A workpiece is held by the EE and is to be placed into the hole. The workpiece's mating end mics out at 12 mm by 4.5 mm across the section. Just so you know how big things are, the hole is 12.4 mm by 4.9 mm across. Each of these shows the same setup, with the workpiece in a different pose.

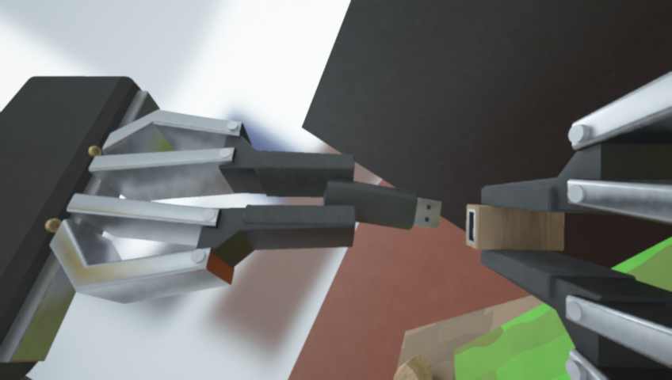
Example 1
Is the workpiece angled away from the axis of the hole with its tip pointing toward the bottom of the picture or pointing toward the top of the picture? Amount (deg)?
Down, 8.0 deg
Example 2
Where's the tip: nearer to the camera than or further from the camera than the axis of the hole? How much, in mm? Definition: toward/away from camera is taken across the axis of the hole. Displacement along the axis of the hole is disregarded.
Further, 3.4 mm
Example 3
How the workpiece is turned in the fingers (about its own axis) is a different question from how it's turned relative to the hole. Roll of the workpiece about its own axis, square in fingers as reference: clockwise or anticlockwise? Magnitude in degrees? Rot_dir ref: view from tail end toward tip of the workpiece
Clockwise, 29.6 deg
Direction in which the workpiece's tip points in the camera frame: [0.98, 0.16, 0.12]
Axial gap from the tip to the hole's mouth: 13.0 mm

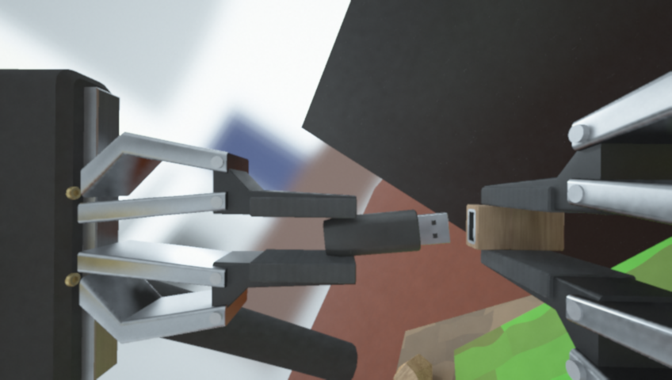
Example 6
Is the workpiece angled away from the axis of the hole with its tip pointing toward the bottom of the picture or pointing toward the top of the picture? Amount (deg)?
Up, 5.7 deg
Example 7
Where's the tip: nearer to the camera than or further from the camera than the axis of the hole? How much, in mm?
Nearer, 4.9 mm
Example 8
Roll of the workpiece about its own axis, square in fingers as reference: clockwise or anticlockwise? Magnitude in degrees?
Anticlockwise, 0.7 deg
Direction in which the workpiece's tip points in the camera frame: [0.99, -0.10, -0.11]
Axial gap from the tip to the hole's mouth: 12.0 mm

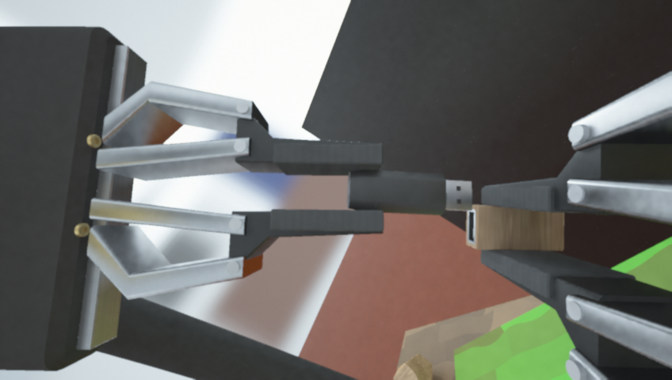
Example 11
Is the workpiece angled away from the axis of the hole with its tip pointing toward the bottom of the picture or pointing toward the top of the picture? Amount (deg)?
Down, 2.0 deg
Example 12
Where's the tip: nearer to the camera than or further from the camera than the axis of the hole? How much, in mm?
Nearer, 3.6 mm
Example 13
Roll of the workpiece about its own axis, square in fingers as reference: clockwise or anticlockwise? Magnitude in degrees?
Clockwise, 0.1 deg
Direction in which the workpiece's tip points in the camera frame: [1.00, 0.05, 0.06]
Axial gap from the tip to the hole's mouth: 2.3 mm

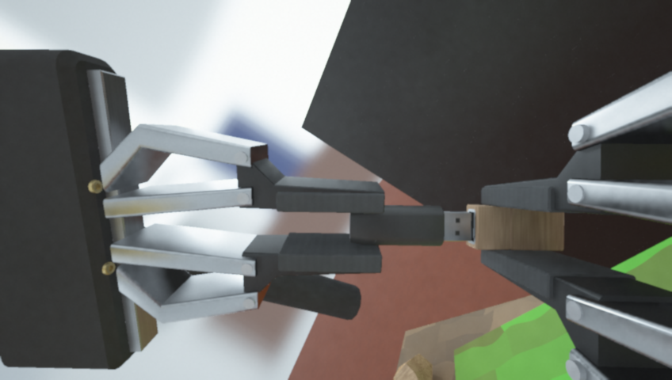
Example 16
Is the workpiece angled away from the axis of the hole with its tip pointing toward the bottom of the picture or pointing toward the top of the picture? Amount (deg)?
Down, 0.1 deg
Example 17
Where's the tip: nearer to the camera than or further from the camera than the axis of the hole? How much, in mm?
Nearer, 0.2 mm
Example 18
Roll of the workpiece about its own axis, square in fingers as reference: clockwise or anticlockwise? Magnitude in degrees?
Anticlockwise, 11.3 deg
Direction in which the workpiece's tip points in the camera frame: [1.00, 0.01, -0.01]
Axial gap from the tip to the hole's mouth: 1.2 mm

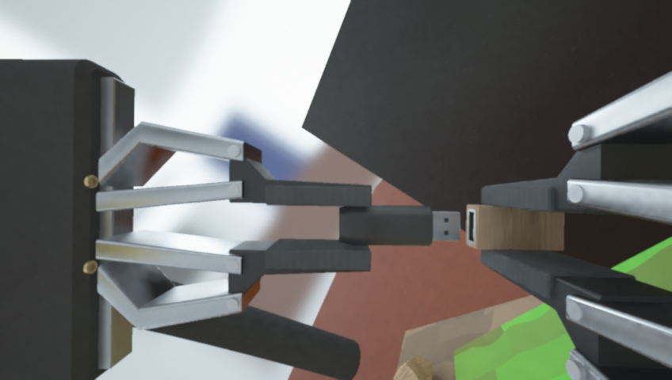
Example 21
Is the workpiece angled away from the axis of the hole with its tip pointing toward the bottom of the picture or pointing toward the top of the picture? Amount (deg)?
0.0 deg
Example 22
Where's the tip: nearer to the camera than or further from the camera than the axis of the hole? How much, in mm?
0.0 mm
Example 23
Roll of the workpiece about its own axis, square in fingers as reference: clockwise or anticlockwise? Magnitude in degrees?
0.0 deg
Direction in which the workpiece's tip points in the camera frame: [1.00, 0.01, -0.01]
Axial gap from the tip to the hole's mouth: 5.8 mm

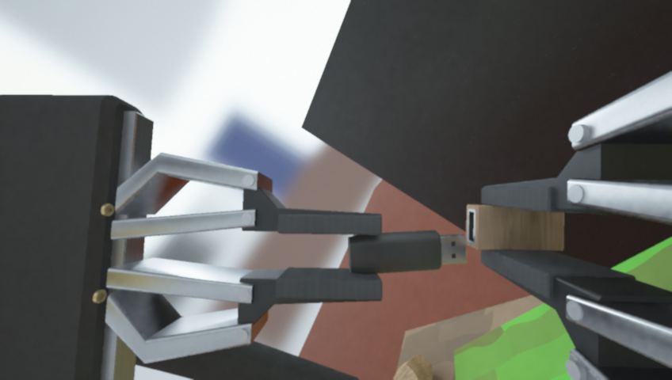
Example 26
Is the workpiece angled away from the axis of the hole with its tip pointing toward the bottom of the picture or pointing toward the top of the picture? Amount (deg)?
Up, 3.7 deg
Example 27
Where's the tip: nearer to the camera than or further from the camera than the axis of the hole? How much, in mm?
Further, 5.3 mm
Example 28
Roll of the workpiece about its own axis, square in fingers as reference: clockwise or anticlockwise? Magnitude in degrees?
Clockwise, 6.1 deg
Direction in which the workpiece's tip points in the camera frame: [1.00, -0.04, 0.06]
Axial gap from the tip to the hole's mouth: 1.5 mm

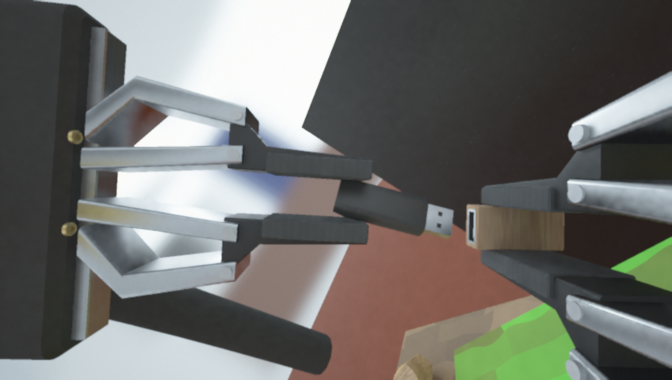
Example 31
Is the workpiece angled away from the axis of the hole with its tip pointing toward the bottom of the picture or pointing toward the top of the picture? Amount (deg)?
Down, 13.9 deg
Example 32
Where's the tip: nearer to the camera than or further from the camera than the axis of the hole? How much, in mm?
Further, 1.5 mm
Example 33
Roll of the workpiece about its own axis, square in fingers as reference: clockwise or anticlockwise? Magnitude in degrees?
Anticlockwise, 22.2 deg
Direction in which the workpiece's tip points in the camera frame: [0.97, 0.25, -0.01]
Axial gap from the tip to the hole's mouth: 8.3 mm

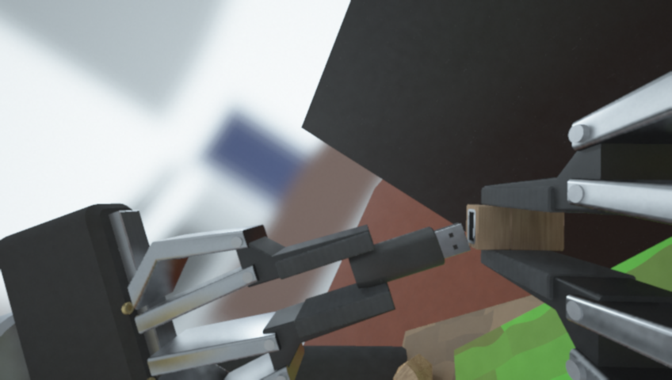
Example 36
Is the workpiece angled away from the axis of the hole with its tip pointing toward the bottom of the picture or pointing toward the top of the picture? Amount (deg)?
Up, 18.9 deg
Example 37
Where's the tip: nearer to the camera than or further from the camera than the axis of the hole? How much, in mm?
Further, 2.2 mm
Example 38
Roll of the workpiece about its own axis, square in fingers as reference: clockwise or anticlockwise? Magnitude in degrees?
0.0 deg
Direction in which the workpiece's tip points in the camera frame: [0.94, -0.33, -0.08]
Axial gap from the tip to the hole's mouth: 2.2 mm
